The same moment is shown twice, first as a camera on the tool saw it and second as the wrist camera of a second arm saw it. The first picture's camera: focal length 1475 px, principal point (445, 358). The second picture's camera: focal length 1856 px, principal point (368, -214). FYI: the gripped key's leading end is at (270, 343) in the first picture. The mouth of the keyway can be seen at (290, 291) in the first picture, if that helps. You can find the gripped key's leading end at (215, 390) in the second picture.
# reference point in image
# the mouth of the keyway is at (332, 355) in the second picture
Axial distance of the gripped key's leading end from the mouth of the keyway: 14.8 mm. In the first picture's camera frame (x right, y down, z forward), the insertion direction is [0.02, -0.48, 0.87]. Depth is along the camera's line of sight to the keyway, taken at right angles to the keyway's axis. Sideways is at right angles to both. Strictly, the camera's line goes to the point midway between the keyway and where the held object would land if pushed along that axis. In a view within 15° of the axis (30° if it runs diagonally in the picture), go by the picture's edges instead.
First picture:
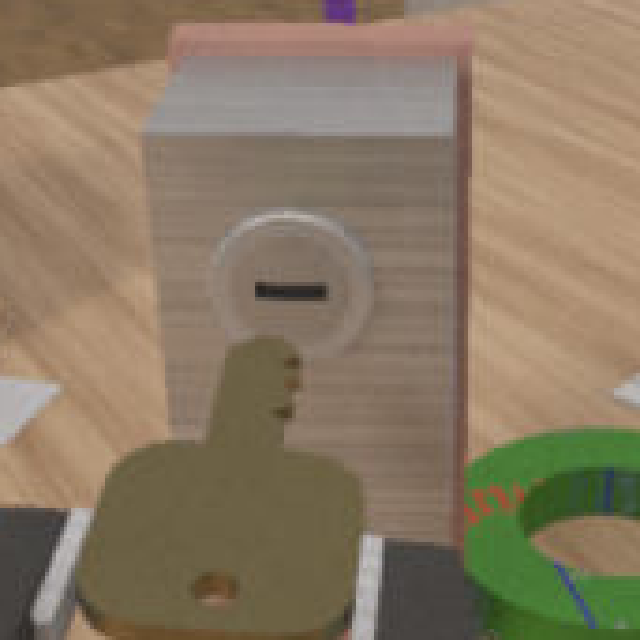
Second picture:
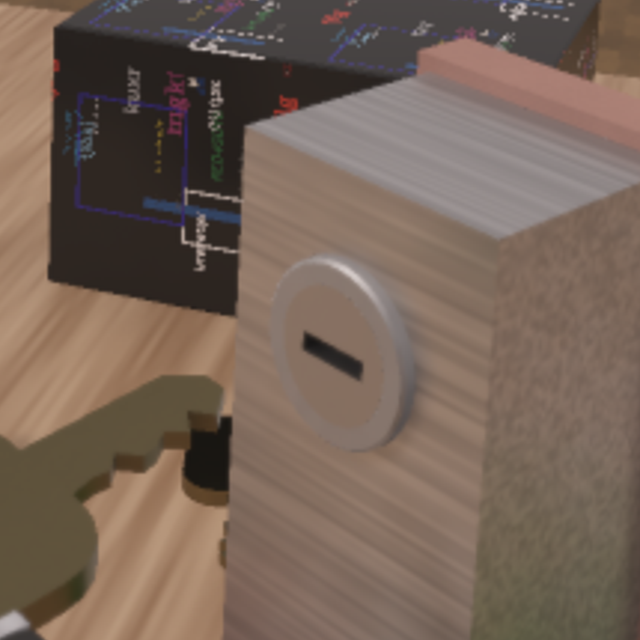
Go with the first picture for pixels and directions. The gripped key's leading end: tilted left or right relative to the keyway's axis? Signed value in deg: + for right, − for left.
-1

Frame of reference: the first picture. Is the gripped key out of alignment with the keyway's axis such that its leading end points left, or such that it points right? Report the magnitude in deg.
Left, 1°

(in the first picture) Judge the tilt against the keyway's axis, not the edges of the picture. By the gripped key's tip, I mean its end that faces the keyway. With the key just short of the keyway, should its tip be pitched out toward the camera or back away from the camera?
Back away from the camera

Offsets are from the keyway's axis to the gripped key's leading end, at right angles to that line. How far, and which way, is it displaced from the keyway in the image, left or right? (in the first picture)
0.8 mm left

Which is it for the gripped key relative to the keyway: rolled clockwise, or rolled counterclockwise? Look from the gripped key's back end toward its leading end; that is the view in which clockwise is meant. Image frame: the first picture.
Clockwise
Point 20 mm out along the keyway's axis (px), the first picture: (269, 377)
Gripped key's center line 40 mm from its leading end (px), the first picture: (212, 612)
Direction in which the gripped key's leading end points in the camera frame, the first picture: [0.03, -0.58, 0.82]
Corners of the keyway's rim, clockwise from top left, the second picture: (303, 329), (363, 362), (362, 382), (302, 349)
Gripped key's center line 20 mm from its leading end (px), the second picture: (37, 487)
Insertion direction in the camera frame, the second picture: [0.71, -0.09, 0.70]
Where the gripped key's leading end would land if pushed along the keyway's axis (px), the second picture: (329, 342)
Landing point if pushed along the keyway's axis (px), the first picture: (286, 282)

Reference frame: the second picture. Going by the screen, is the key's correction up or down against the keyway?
The correction is down on the screen.
